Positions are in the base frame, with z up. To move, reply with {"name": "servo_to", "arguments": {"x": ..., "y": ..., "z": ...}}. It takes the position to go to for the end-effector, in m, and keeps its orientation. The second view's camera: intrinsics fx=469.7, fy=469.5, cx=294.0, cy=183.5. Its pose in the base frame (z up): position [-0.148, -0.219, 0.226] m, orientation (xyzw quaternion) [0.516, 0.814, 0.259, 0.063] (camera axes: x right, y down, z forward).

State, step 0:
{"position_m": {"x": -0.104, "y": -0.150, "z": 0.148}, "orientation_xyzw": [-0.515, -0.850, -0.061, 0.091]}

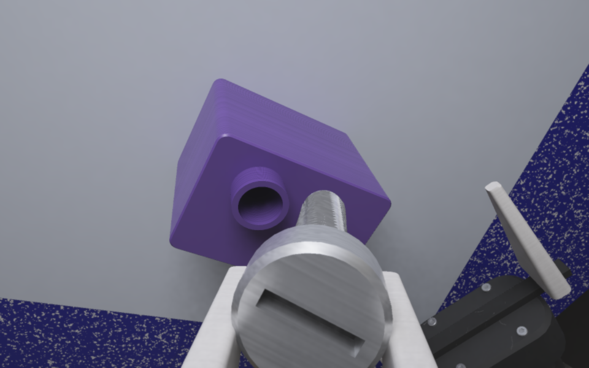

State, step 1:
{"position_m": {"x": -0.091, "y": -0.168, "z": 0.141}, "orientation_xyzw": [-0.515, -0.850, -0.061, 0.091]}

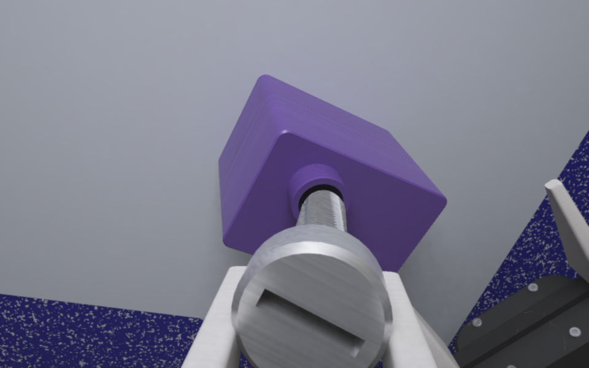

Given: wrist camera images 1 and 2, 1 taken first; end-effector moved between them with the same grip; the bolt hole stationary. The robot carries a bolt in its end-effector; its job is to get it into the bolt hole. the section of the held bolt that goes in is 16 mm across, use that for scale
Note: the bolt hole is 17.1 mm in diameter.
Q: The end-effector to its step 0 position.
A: {"name": "servo_to", "arguments": {"x": -0.104, "y": -0.150, "z": 0.148}}
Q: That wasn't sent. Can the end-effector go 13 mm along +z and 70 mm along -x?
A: {"name": "servo_to", "arguments": {"x": -0.161, "y": -0.168, "z": 0.154}}
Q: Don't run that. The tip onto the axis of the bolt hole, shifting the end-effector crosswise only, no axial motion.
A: {"name": "servo_to", "arguments": {"x": -0.091, "y": -0.168, "z": 0.141}}
